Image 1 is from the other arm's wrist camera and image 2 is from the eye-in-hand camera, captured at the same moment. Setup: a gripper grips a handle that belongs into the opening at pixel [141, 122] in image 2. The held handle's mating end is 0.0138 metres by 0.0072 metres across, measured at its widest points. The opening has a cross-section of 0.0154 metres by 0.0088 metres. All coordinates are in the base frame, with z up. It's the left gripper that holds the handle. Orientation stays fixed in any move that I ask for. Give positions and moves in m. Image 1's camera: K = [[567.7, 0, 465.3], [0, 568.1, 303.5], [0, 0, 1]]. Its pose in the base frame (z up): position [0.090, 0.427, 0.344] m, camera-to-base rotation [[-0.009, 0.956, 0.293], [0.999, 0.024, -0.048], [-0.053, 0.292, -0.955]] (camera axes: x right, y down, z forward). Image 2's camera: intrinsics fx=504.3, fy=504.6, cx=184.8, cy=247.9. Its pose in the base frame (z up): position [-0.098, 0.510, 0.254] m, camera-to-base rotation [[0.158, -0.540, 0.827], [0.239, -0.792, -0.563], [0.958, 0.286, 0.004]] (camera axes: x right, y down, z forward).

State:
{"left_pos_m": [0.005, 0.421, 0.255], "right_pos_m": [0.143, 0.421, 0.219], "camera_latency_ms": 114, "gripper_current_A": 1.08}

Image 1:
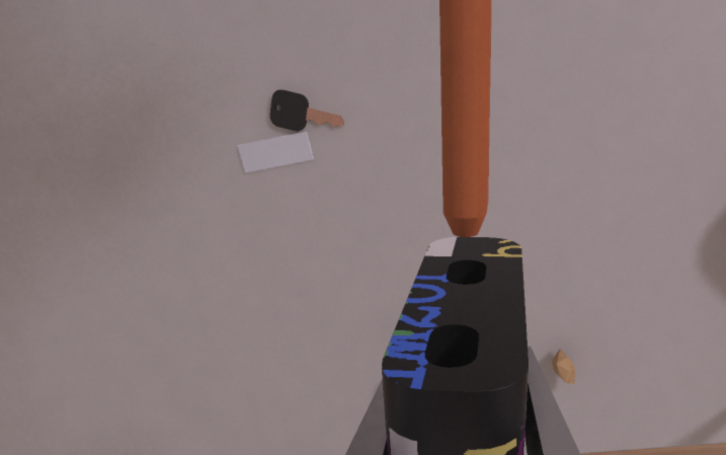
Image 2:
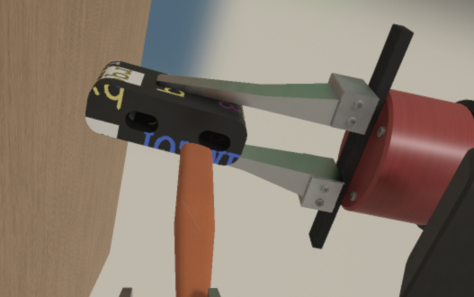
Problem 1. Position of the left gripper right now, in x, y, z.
[0.005, 0.421, 0.255]
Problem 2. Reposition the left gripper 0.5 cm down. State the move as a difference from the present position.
[0.000, 0.000, -0.005]
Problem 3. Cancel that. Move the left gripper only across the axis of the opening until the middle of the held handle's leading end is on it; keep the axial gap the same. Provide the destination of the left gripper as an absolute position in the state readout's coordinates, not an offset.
[0.002, 0.420, 0.229]
